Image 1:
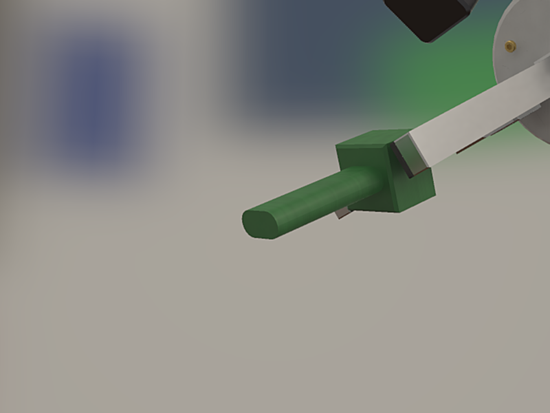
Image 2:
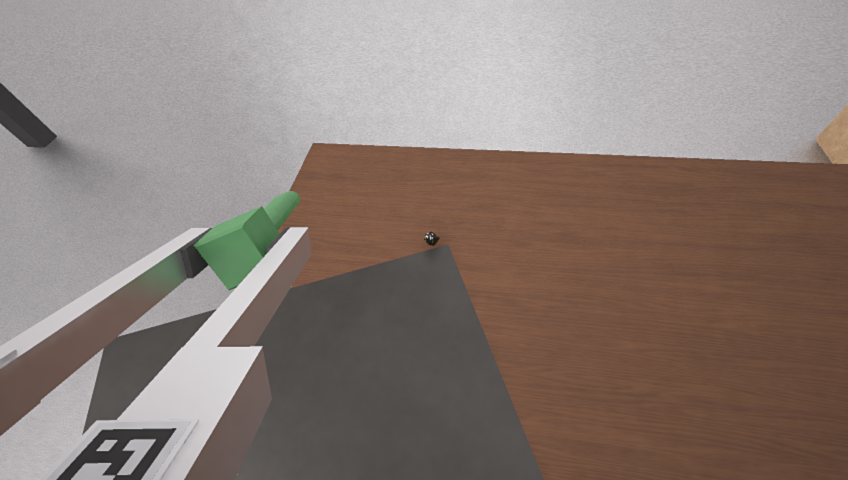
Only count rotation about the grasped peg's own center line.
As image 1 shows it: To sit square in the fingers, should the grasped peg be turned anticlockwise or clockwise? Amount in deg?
23° anticlockwise
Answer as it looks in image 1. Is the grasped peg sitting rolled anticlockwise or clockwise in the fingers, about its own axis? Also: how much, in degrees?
23° clockwise
